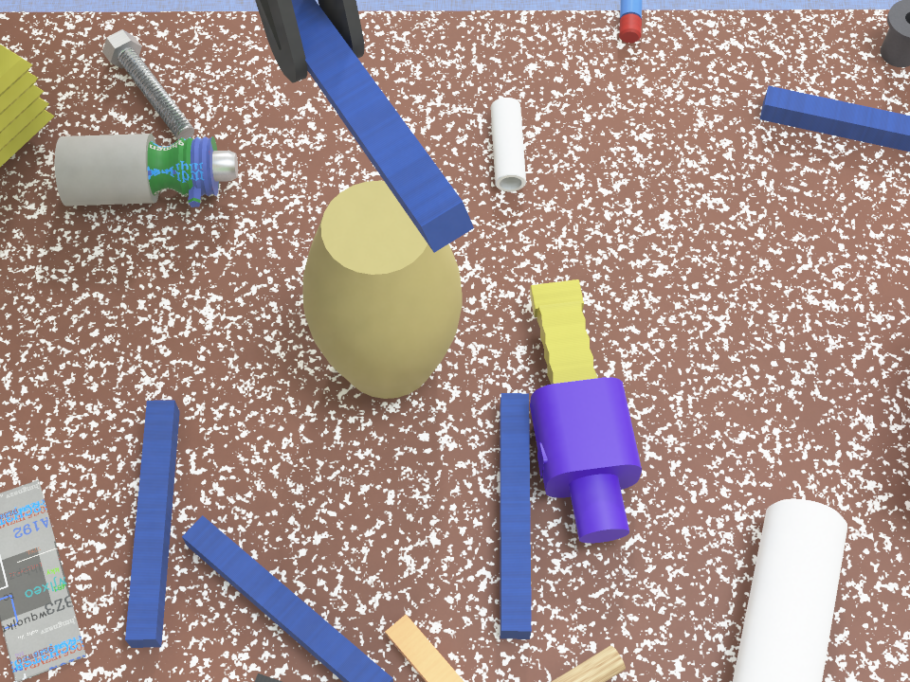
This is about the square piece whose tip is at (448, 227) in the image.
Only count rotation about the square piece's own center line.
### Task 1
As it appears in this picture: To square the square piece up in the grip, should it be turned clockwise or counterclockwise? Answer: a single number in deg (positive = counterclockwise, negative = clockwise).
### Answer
-14
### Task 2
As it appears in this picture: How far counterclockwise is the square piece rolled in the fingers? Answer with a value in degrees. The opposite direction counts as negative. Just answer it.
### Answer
14
